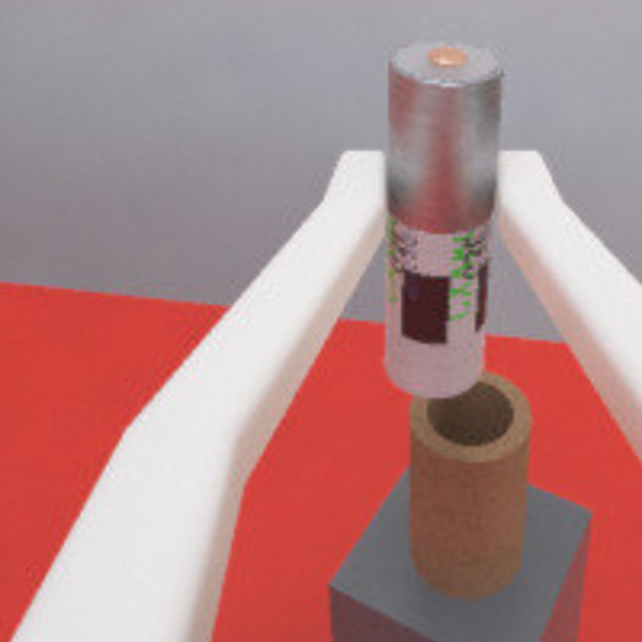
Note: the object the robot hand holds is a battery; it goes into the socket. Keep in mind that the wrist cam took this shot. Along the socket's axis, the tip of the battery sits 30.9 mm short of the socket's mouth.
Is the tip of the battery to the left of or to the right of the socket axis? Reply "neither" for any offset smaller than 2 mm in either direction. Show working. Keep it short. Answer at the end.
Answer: Tip at (433, 364), socket at (470, 411)
Gap along the axis ≈ 30.9 mm
Pushed straight in, it lands at (432, 468)
Its miss has a component of 36.3 px to the left
Scale that way ≈ 4.2 px/mm
Offset = 36.3 / 4.2 = 8.6 mm
Answer: left

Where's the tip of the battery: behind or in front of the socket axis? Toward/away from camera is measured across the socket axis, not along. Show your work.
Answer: Tip at (433, 364), socket at (470, 411)
Gap along the axis ≈ 30.9 mm
Pushed straight in, it lands at (432, 468)
Its miss has a component of 58.0 px toward the viewer
Scale that way ≈ 3.31 px/mm
Offset = 58.0 / 3.31 = 17.5 mm
Answer: in front

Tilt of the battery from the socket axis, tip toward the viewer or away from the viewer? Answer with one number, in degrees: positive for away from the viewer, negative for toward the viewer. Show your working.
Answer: If it were straight, the battery would be seen about 47° from end-on
It's seen about 49° from end-on
Its top leans 49 - 47 = 2° away from the viewer, so its tip points toward the viewer
Answer: -2

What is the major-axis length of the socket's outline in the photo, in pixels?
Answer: 87

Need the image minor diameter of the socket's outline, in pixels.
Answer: 66

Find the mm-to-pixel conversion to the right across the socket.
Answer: 4.1
